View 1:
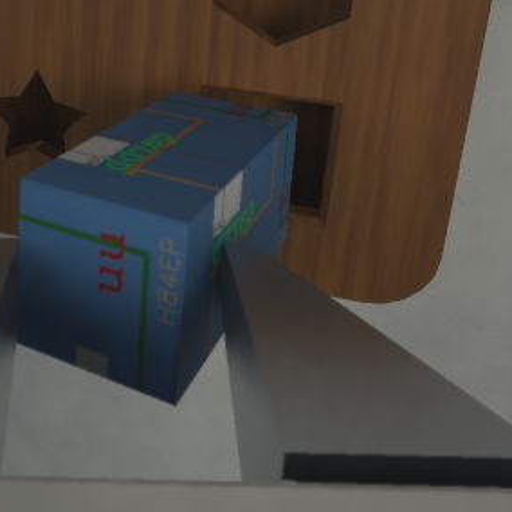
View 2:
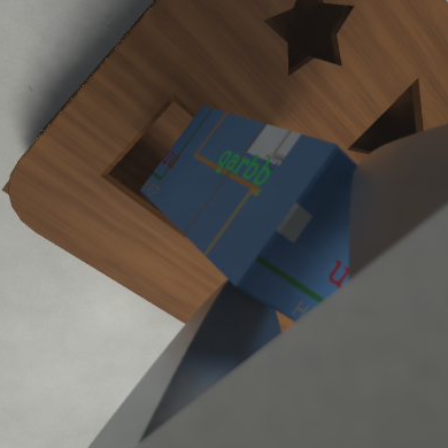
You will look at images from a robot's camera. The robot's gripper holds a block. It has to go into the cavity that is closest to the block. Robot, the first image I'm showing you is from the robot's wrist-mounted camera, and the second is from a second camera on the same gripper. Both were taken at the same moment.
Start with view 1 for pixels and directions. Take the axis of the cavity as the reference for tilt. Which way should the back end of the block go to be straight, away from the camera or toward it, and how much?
Away from the camera, 6 degrees.
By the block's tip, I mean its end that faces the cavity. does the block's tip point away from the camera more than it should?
yes
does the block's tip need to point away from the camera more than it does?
no
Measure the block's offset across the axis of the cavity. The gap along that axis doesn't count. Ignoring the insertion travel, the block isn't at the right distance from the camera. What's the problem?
It's too close to the camera.
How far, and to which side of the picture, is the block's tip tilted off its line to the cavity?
14° to the right
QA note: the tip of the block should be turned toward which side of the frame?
Left
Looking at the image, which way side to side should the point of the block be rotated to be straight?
Left
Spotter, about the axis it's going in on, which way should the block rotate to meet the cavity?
Clockwise
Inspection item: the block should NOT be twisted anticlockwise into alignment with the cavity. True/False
True
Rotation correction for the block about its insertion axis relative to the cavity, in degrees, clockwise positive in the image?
+2
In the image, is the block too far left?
Yes
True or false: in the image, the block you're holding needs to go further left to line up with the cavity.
False
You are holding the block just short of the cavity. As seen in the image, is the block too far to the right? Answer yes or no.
No
